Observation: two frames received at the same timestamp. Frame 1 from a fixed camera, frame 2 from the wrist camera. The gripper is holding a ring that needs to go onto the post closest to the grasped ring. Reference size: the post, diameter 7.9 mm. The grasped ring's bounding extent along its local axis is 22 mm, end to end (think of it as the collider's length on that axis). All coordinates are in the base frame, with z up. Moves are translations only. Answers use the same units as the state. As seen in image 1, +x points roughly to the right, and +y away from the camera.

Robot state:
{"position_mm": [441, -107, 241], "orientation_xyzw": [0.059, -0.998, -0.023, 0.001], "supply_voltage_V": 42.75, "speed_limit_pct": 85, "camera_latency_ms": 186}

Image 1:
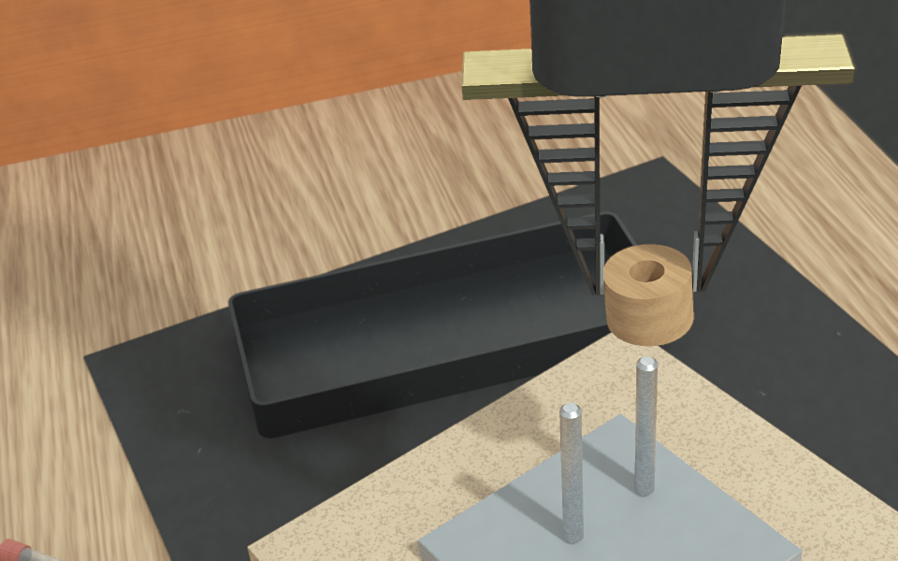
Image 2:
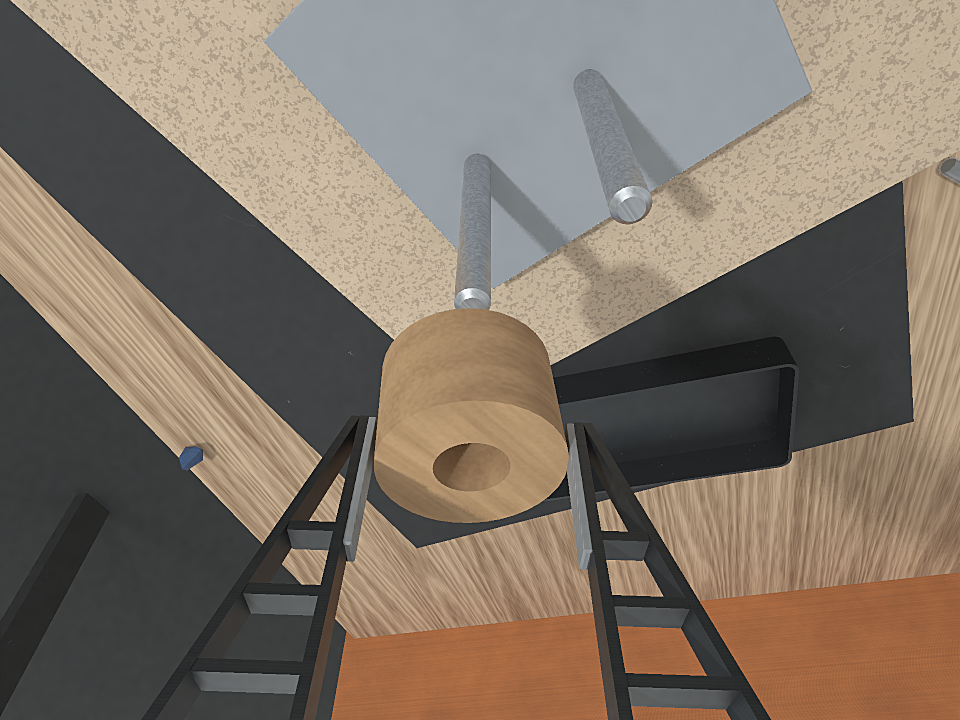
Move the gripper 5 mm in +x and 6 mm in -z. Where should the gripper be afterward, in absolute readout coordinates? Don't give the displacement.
[446, -107, 235]
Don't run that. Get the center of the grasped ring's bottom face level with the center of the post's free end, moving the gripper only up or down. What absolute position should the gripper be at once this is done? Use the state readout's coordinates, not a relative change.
[441, -107, 220]
